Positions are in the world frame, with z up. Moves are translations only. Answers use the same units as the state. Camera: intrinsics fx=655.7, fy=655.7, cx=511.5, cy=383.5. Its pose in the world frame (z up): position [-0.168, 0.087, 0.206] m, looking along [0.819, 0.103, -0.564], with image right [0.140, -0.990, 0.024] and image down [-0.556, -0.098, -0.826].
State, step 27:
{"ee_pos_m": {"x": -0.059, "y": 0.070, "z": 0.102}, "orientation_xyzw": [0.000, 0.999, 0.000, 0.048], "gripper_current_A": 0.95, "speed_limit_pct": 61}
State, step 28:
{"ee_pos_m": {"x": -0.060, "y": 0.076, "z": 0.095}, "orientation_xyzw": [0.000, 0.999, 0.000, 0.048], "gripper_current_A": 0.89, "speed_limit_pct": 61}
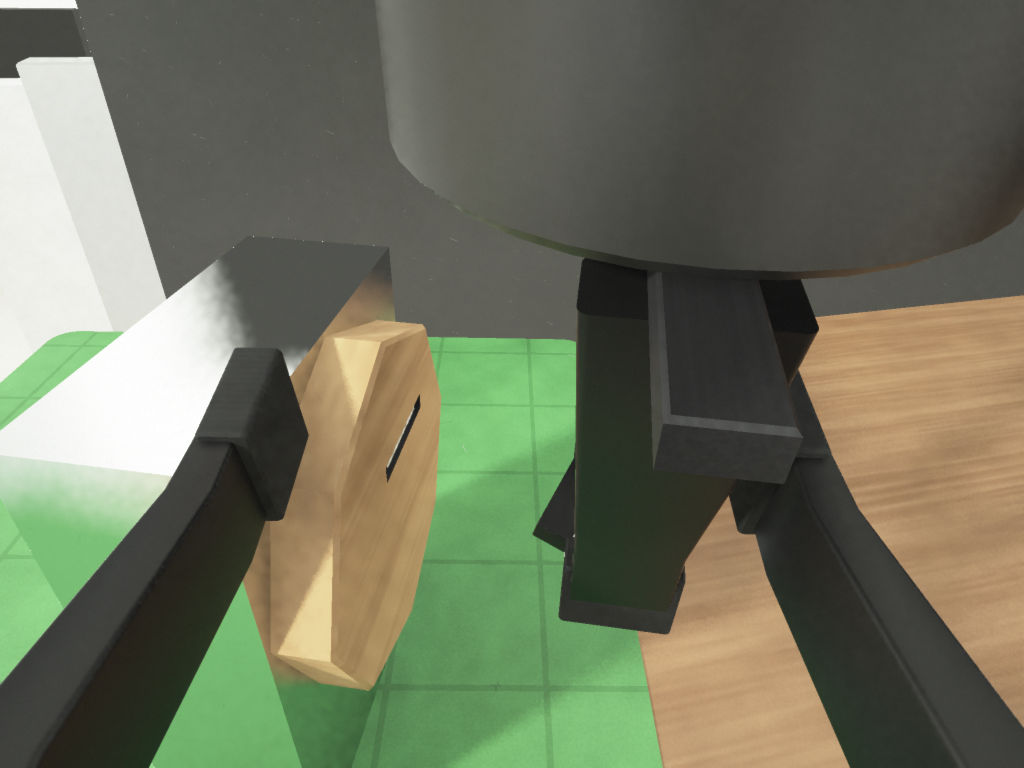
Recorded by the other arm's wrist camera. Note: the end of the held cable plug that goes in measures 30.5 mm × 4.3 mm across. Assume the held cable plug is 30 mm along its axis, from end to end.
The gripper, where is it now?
{"x": -0.060, "y": 0.076, "z": 0.095}
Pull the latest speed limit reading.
61%
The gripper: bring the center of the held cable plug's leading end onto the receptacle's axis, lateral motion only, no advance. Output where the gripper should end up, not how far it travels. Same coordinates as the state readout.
{"x": -0.047, "y": 0.076, "z": 0.093}
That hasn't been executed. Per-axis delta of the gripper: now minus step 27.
{"x": -0.001, "y": 0.006, "z": -0.007}
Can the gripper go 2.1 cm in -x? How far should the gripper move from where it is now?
{"x": -0.021, "y": 0.000, "z": 0.000}
